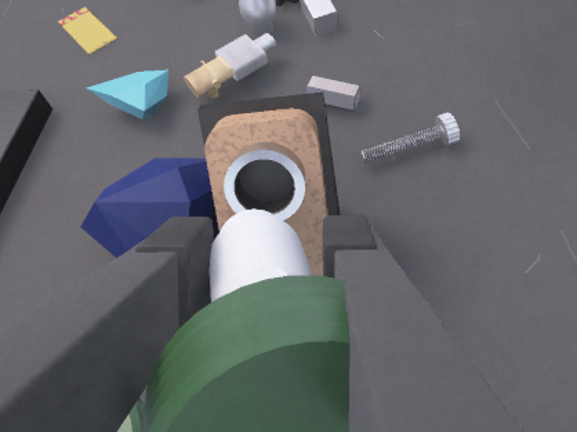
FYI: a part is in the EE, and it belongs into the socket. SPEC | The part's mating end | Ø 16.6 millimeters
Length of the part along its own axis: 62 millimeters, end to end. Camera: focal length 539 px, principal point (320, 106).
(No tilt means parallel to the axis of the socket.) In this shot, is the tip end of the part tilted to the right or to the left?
It's tilted to the left.
